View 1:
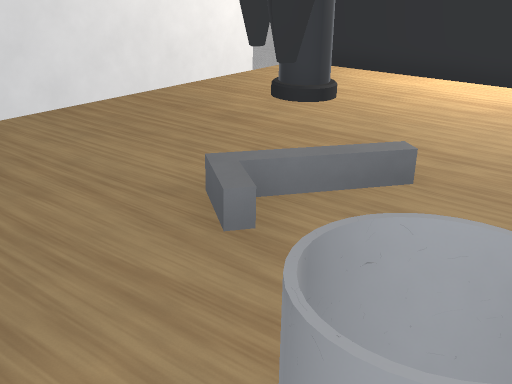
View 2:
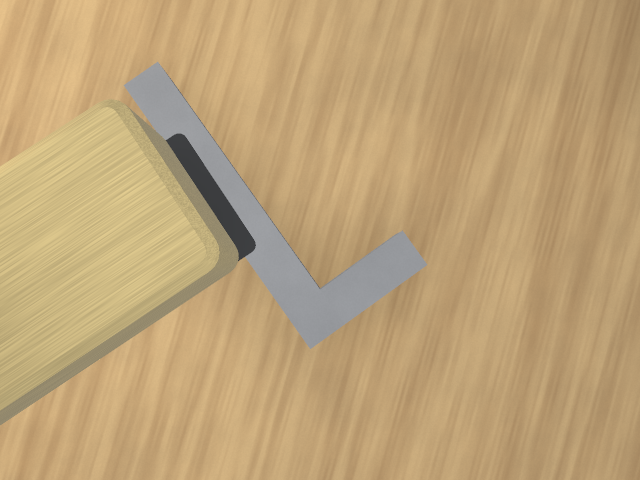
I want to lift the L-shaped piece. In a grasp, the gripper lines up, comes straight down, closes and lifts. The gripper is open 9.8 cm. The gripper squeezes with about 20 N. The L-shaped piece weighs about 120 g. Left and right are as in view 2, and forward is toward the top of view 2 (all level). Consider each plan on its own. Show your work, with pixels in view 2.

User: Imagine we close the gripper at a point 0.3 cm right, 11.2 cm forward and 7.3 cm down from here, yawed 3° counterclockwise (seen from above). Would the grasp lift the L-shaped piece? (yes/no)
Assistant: Open fingertips: (75, 151) and (226, 41)
Their height above the table: 1.9 cm
Way in: clear.
The fingers overlap it by 1.0 cm from their tips.
Width at the pads: 2.0 cm
Once gripped, the pads press on it head-on.
Weight: about 120 g
Center of mass: (268, 223), 9.1 cm horizontally from the middle of where it's gripped
The pads can hold that.
Answer: yes

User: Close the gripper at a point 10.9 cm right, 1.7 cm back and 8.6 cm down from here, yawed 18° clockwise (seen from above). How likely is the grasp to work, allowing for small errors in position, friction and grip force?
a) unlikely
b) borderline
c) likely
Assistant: Open fingertips: (263, 365) and (439, 315)
Their height above the table: 0.7 cm
Way in: clear.
The fingers overlap it by 2.3 cm from their tips.
They meet a corner or a slope.
That's too steep for friction to hold.
Answer: a

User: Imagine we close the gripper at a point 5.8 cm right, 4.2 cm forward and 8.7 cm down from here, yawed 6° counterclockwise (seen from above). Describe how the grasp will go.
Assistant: Open fingertips: (187, 290) and (327, 174)
Their height above the table: 0.5 cm
Way in: clear.
The fingers overlap it by 2.4 cm from their tips.
Width at the pads: 2.2 cm
Once gripped, the pads press on it head-on.
Weight: about 120 g
Center of mass: (268, 223), 0.8 cm horizontally from the middle of where it's gripped
The pads can hold that.
Answer: It's held firmly, and lifts cleanly.

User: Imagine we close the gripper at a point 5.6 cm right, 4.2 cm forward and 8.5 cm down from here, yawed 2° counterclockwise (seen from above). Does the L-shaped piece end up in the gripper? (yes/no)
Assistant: Open fingertips: (179, 285) and (327, 178)
Their height above the table: 0.8 cm
Way in: clear.
The fingers overlap it by 2.2 cm from their tips.
Width at the pads: 2.0 cm
Once gripped, the pads press on it head-on.
Weight: about 120 g
Center of mass: (268, 223), 0.8 cm horizontally from the middle of where it's gripped
The pads can hold that.
Answer: yes

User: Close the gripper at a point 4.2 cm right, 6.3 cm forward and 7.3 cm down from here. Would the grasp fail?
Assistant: Open fingertips: (145, 242) and (303, 138)
Their height above the table: 1.9 cm
Way in: clear.
The fingers overlap it by 1.0 cm from their tips.
Width at the pads: 2.1 cm
Once gripped, the pads press on it head-on.
Weight: about 120 g
Center of mass: (268, 223), 2.9 cm horizontally from the middle of where it's gripped
The pads can hold that.
Answer: No.
